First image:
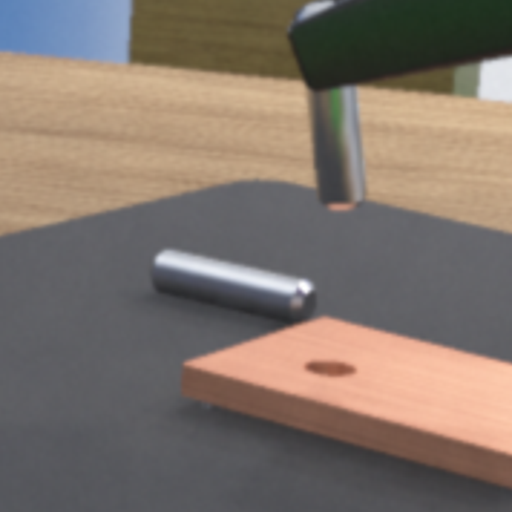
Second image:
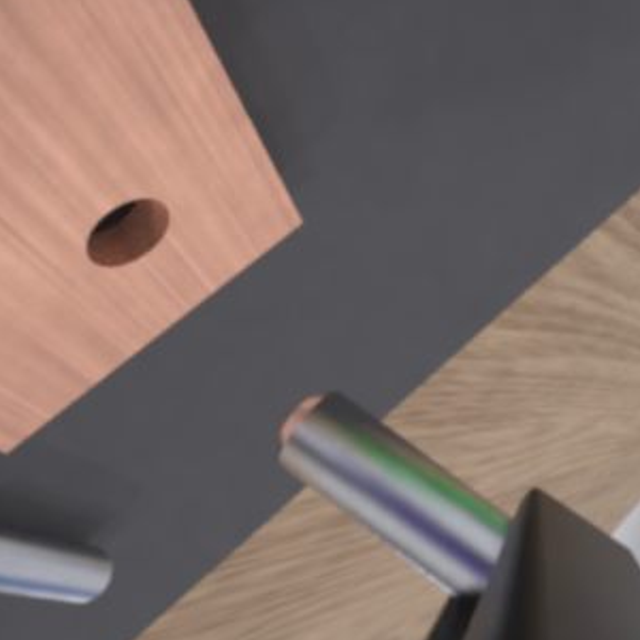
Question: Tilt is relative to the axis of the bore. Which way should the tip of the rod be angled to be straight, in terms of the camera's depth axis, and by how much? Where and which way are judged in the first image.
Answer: Toward the camera, 5.5°
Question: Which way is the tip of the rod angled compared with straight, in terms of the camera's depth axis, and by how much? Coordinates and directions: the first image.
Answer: Away from the camera, 5.5°
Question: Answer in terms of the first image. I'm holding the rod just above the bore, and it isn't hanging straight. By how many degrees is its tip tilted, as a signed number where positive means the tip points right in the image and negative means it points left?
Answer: 9.7°
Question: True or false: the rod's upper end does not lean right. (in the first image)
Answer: true
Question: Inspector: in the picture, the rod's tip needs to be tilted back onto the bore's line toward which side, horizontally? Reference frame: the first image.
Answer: Left
